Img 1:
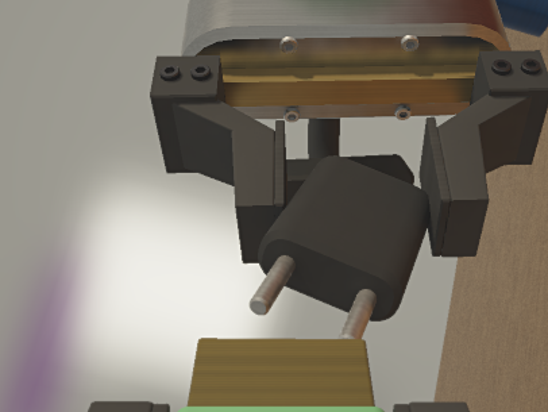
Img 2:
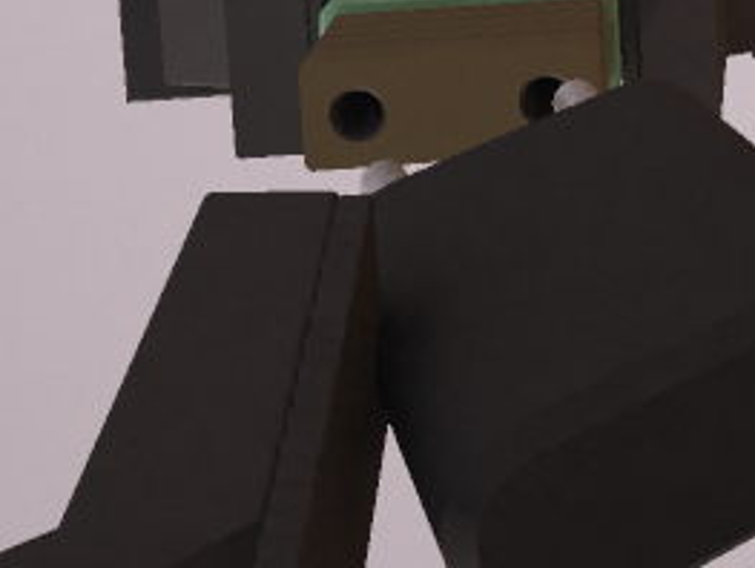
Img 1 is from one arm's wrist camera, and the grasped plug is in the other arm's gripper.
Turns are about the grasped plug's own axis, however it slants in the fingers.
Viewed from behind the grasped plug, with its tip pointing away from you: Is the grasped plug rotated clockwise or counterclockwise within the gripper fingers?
counterclockwise
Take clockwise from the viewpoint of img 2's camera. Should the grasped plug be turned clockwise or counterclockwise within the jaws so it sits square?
clockwise
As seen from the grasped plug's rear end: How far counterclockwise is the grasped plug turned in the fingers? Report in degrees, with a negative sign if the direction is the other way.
17
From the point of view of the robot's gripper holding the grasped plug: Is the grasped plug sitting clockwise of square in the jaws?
no
